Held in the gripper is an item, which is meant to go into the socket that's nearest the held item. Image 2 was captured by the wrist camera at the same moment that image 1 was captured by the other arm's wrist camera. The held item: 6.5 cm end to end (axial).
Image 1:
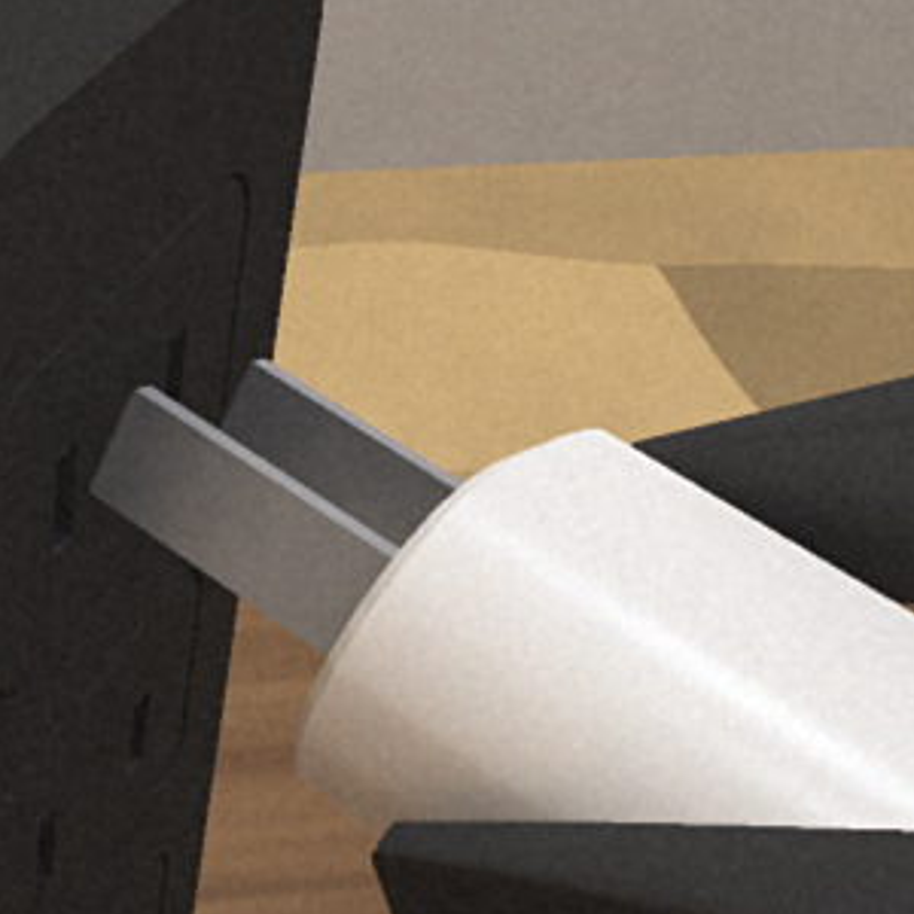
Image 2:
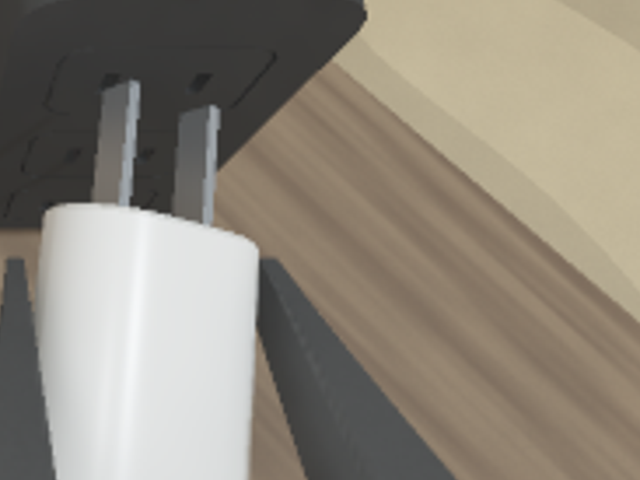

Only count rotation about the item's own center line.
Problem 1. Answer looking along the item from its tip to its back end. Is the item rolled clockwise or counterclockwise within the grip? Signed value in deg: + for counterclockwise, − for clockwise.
22

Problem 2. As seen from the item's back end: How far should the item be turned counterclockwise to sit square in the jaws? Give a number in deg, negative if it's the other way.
22

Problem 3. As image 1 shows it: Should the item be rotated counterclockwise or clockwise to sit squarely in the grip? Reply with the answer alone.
counterclockwise

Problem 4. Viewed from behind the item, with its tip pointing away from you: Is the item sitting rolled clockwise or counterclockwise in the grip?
clockwise
